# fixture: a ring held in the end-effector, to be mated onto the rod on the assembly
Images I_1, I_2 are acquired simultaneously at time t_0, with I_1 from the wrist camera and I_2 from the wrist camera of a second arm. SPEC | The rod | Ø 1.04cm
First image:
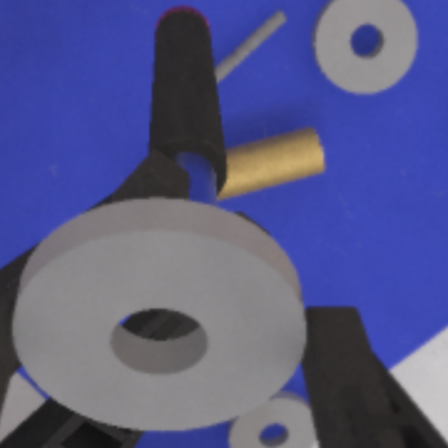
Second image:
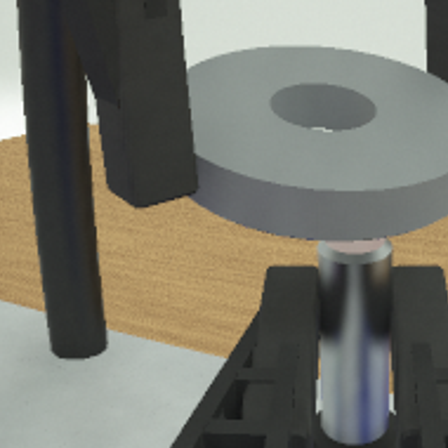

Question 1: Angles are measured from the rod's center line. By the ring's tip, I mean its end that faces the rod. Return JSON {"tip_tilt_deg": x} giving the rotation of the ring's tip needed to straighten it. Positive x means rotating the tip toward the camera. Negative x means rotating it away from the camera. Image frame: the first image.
{"tip_tilt_deg": -10}

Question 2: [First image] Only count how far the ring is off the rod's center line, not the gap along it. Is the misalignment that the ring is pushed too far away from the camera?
No

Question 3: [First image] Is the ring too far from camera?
No

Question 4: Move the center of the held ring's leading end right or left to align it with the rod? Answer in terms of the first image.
right
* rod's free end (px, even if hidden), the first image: (190, 269)
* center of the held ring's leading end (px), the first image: (159, 308)
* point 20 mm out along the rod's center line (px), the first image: (192, 347)
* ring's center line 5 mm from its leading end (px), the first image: (159, 334)
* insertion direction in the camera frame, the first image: [0.02, -0.49, 0.87]
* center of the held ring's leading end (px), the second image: (318, 152)
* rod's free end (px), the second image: (355, 239)
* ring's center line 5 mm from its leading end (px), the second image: (322, 117)
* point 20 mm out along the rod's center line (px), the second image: (355, 99)
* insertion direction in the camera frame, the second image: [0.00, 0.92, 0.39]
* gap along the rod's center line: 13.4 mm
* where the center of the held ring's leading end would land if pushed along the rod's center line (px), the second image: (320, 244)
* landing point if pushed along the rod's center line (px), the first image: (161, 259)

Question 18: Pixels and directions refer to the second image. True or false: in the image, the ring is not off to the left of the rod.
False

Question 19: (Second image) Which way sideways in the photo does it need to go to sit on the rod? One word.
right
